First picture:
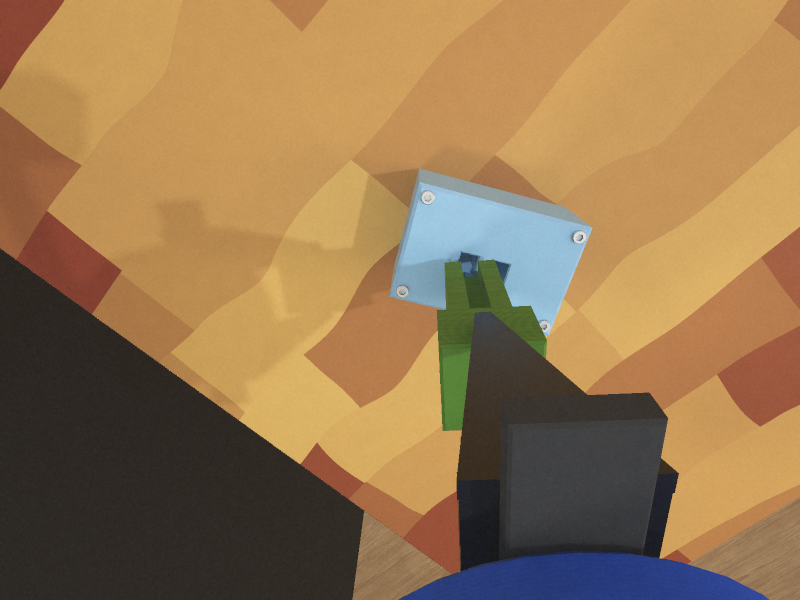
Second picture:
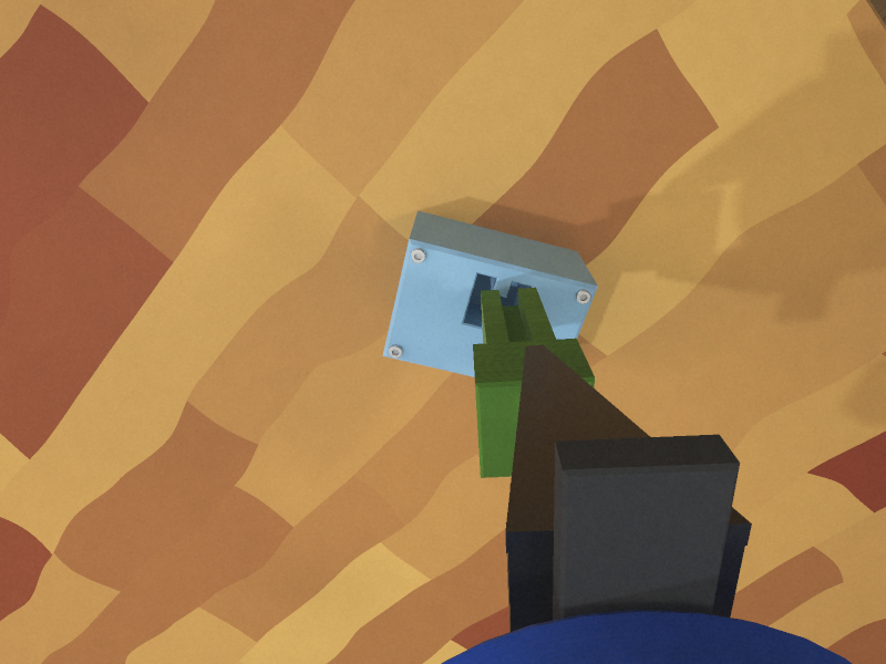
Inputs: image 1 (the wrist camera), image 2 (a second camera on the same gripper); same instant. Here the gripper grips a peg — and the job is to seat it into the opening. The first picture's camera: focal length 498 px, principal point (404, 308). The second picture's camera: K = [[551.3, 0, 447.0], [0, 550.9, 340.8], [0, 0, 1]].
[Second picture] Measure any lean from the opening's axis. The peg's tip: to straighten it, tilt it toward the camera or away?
Toward, by 2°.
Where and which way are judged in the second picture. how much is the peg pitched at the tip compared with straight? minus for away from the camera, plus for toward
-2°
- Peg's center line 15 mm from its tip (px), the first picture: (472, 296)
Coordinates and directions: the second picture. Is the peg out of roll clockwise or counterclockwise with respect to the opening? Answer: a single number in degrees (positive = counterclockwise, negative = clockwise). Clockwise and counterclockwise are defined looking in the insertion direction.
18
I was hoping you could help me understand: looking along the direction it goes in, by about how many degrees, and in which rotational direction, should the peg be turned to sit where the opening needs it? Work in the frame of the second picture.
18° clockwise
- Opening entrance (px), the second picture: (496, 305)
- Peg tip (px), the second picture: (508, 314)
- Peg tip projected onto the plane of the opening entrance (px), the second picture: (507, 308)
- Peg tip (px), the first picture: (469, 284)
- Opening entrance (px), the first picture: (478, 281)
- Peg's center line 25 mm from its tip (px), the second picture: (514, 338)
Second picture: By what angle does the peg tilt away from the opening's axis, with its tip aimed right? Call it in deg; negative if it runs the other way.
-1
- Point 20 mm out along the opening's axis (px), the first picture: (482, 296)
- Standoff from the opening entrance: 7.1 mm
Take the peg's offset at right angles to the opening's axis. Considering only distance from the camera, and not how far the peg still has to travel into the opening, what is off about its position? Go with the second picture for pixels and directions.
It is too far from the camera
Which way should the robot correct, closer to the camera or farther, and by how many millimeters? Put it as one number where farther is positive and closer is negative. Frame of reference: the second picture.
-2.1 mm
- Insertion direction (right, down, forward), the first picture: [0.03, -0.39, 0.92]
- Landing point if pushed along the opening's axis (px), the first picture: (468, 279)
